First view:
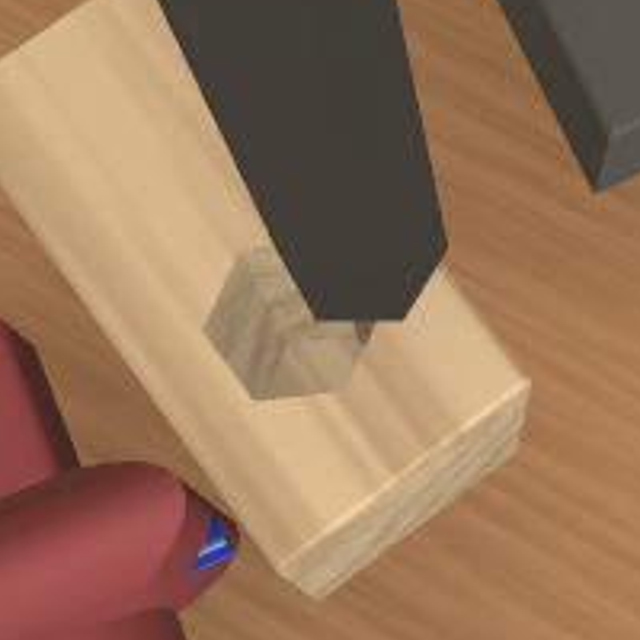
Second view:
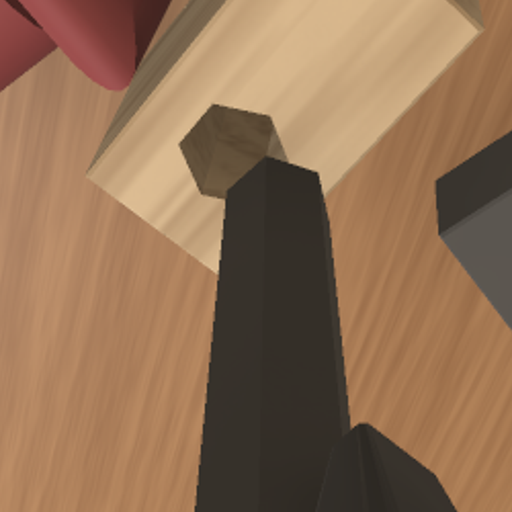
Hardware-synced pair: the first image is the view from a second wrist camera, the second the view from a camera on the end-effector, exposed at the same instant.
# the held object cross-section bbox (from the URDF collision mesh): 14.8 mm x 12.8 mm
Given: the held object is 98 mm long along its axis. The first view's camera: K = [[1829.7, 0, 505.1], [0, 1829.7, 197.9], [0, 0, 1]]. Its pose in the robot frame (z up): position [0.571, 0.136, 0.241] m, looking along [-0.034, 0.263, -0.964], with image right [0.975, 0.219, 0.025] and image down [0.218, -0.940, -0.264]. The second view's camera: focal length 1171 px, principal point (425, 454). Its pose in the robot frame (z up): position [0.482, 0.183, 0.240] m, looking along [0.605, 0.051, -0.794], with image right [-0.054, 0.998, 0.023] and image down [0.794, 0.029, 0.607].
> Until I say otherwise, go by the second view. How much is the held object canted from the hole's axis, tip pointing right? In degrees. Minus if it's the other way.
-3

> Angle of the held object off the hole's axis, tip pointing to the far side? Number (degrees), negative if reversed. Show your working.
Tip at (278, 205)
50 mm back along its center line: (279, 380)
If it were straight, that would be at (242, 414)
The difference has a component of 39.9 px to the near side
At about 7.89 px/mm, that's 39.9 / 7.89 = 5.1 mm
Its rear end leans asin(5.1 / 50) = 6° that way, so its tip points to the far side
Answer: +6

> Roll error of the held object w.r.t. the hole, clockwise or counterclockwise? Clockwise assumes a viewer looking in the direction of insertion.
clockwise

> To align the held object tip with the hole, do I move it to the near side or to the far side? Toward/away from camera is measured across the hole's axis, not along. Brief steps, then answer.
The second view: tip at (278, 205), hole at (235, 156)
The first view: tip at (362, 250), hole at (292, 319)
Let g be the gap along the axis, d the offset away from the second view's camera, and s the offset to the right in the second view
s ≈ 7.3 mm
In the second view it looks 4.7 mm out along the axis: 0.41 g + 0.91 d - 0.05 s = 4.7
In the first view it looks 3.0 mm out along the axis: 0.22 g - 0.75 d + 0.62 s = 3.0
Solving: g = 4.7 mm, d = 3.4 mm
Answer: near side
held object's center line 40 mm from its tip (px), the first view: (293, 47)
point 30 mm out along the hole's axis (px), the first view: (255, 234)
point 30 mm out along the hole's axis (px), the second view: (208, 258)
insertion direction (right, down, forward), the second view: [-0.02, -0.61, 0.79]
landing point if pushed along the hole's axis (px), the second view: (281, 191)
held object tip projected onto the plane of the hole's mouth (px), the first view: (365, 263)
